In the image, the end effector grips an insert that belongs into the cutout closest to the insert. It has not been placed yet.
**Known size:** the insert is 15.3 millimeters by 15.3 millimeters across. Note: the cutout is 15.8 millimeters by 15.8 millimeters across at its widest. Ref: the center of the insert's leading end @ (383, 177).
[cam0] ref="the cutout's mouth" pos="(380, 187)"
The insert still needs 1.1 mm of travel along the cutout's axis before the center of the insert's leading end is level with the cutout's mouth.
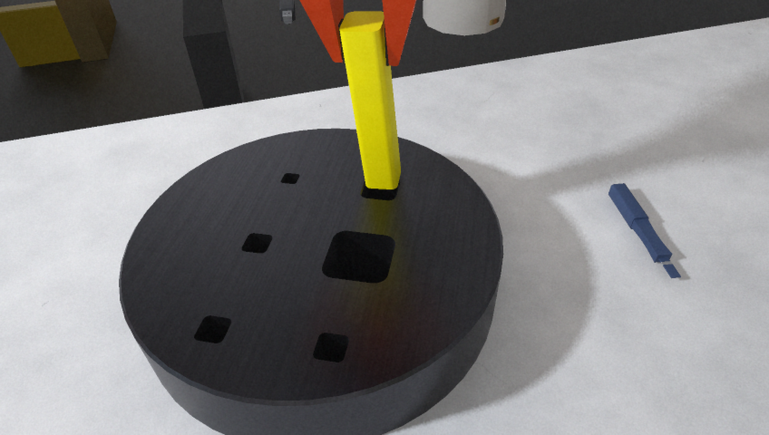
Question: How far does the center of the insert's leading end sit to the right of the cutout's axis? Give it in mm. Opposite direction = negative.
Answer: 2
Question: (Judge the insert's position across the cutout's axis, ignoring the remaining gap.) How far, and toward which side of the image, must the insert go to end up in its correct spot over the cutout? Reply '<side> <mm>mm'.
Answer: left 2mm
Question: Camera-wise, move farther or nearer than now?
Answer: Nearer
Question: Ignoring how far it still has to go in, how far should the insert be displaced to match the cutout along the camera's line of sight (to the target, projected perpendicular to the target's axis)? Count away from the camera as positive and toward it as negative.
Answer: -6 mm
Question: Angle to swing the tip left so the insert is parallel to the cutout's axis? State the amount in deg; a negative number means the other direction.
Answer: 4.2
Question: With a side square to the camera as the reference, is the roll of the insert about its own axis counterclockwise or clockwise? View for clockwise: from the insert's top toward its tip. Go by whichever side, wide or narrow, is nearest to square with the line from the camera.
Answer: clockwise
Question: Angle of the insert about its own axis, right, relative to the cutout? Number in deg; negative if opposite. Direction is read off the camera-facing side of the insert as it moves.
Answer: 0.3
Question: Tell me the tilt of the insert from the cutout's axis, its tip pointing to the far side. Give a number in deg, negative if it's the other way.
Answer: 4.4
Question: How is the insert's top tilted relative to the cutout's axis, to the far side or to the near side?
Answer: near side
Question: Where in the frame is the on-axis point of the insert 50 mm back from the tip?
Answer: (371, 87)
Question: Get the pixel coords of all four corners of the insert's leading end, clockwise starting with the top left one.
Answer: (371, 166), (401, 167), (396, 189), (364, 187)
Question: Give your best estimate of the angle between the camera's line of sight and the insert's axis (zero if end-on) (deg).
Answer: 47.4°
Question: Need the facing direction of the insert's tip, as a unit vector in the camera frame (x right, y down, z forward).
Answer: [0.10, 0.68, 0.73]
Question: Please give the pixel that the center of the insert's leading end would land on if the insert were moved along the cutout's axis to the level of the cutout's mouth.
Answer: (383, 179)
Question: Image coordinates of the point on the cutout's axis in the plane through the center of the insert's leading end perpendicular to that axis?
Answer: (380, 185)
